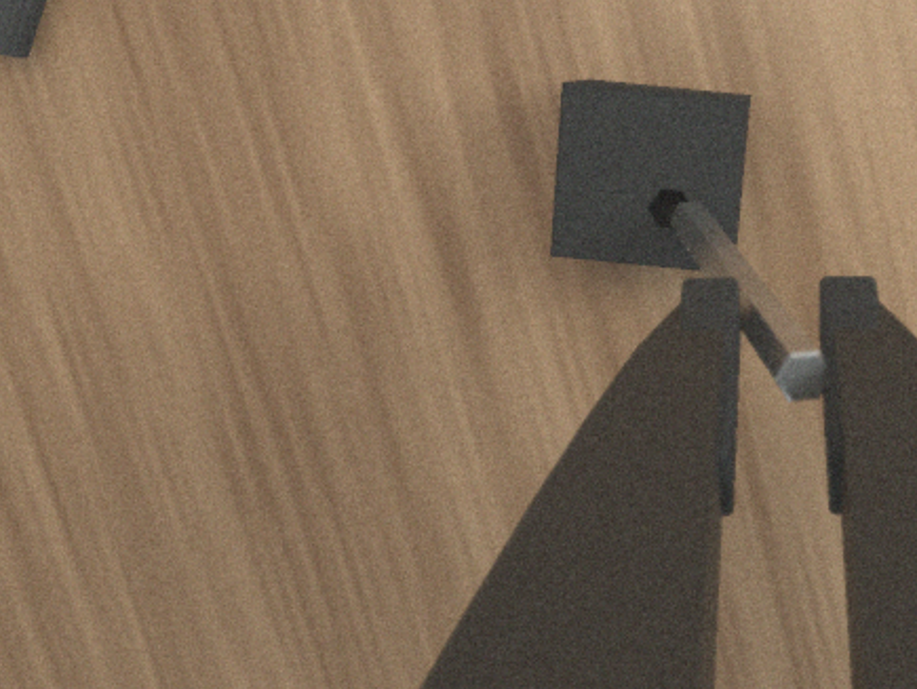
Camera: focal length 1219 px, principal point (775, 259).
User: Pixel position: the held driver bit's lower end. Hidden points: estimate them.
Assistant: (689, 218)

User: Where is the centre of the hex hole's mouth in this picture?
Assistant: (669, 209)

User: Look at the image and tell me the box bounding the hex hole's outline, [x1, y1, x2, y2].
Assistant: [649, 190, 690, 228]

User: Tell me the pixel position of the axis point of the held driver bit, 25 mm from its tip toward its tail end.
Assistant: (720, 261)

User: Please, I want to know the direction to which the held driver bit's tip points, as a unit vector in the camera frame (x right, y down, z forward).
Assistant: [-0.25, -0.28, 0.93]

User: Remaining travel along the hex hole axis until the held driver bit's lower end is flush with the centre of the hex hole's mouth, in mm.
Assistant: Unclear when looking along the axis: probably 0 to 9 mm. A side view would settle it.

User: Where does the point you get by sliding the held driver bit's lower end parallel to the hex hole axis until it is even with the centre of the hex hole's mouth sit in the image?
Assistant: (689, 218)

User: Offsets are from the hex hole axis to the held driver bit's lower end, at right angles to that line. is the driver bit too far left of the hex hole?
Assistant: no

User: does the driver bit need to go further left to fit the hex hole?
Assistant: yes

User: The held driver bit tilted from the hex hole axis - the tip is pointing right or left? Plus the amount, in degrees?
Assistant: 15 deg left

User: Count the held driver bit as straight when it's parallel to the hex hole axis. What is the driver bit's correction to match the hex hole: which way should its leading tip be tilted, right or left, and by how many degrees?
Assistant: Right, 15 degrees

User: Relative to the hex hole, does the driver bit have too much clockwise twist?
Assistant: No.

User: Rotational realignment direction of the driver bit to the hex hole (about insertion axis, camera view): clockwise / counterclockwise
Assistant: clockwise

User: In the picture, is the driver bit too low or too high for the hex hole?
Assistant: It's too low in the picture.

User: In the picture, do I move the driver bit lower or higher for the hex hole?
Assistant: Move it higher in the picture.

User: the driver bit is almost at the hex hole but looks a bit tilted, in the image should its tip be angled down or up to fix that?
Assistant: its tip should be angled down.
